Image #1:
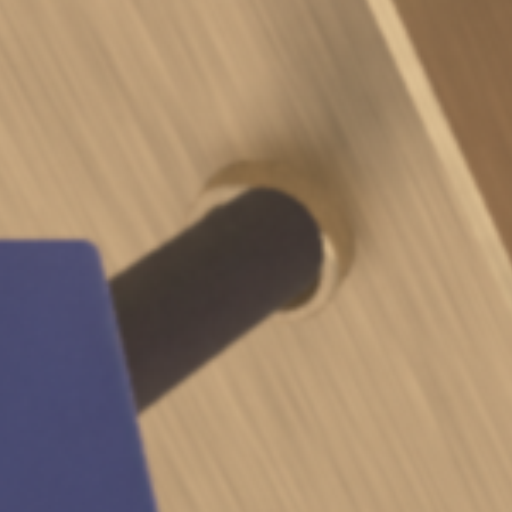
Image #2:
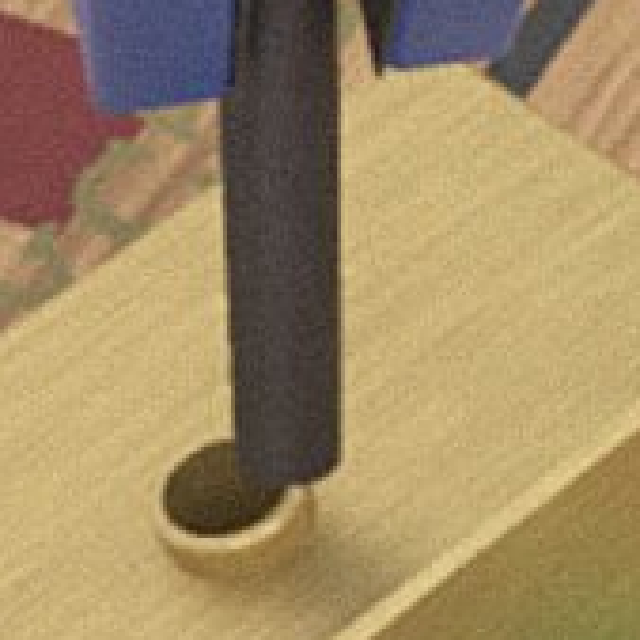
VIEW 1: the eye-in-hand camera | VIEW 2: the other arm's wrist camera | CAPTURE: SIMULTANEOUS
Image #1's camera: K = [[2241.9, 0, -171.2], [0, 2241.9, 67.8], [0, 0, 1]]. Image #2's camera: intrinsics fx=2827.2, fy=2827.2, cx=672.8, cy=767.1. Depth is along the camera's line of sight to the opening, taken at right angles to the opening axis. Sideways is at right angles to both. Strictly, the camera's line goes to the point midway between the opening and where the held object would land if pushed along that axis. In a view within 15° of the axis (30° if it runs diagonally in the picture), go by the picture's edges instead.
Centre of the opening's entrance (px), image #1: [257, 257]
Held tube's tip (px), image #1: [271, 241]
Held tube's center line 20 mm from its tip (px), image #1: [153, 324]
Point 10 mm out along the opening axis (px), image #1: [210, 325]
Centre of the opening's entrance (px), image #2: [225, 487]
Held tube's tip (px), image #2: [288, 452]
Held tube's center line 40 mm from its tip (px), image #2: [277, 52]
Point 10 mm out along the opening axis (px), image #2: [193, 412]
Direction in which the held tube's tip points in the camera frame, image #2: [-0.07, 0.71, 0.70]
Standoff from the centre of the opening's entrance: 5 mm
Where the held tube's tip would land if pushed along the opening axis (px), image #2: [302, 490]
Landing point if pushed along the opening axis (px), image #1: [294, 207]

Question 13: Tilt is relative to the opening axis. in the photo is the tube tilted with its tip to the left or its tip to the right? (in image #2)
left

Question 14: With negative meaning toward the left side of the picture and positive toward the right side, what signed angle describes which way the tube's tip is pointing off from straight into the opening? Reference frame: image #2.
-15°

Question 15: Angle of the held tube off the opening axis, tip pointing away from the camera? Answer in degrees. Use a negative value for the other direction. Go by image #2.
-4

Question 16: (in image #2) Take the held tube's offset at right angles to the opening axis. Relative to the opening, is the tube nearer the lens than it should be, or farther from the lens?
Nearer

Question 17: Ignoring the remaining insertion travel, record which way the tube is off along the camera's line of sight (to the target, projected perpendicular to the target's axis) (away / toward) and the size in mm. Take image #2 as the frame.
Toward, 4 mm

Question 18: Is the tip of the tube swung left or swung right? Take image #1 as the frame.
It's swung right.

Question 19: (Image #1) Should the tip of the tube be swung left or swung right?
It should be swung left.
